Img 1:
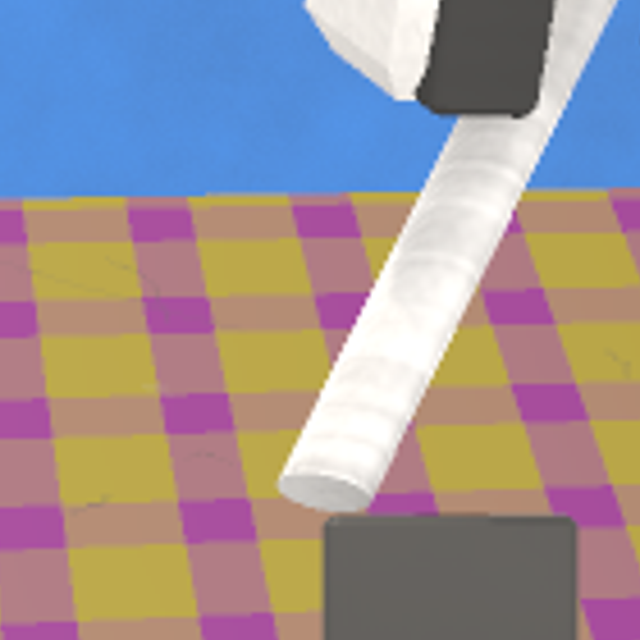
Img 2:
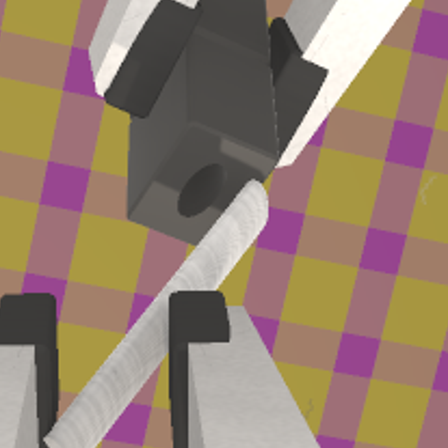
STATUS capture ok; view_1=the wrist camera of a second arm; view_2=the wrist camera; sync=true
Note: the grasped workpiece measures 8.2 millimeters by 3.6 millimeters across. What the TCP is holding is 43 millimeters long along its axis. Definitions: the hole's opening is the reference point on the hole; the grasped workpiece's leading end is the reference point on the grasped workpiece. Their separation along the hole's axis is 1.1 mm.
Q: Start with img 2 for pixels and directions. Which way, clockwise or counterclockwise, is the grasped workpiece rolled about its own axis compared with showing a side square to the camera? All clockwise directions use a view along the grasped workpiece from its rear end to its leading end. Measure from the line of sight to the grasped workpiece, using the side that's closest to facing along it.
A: Counterclockwise

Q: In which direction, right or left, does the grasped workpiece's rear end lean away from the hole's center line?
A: Left

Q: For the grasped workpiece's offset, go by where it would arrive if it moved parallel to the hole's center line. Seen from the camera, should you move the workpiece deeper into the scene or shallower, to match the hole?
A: Shallower

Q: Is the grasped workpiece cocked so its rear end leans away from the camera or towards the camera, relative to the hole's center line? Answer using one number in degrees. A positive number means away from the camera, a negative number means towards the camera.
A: +1

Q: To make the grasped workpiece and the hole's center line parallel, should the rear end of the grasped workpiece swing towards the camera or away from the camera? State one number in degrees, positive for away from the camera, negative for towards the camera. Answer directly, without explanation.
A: -1

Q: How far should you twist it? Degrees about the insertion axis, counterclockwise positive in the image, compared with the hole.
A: -27

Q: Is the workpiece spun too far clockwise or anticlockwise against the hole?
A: anticlockwise

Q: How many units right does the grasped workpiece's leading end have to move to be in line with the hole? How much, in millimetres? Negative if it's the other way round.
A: -6.1

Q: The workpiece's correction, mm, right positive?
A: -6.1 mm
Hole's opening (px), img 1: (451, 515)
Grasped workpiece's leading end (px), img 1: (323, 492)
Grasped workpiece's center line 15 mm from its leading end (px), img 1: (454, 225)
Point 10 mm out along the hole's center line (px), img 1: (451, 306)
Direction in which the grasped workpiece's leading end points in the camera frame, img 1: [-0.42, 0.89, -0.15]
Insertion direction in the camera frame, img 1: [0.00, 0.99, 0.14]
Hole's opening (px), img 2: (201, 190)
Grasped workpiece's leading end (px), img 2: (254, 206)
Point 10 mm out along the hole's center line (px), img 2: (202, 248)
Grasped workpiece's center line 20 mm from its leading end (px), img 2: (168, 317)
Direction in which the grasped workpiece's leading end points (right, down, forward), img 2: [0.51, -0.66, 0.55]
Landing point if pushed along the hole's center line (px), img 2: (254, 200)
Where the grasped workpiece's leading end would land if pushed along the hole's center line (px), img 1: (323, 515)

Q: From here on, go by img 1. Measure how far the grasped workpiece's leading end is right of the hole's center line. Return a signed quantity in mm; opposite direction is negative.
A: -6.2

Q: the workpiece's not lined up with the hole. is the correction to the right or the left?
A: to the right

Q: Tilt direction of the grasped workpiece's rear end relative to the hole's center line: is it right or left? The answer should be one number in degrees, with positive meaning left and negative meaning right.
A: -25

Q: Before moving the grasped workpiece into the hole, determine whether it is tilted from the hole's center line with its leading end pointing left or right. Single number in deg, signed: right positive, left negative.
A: -25
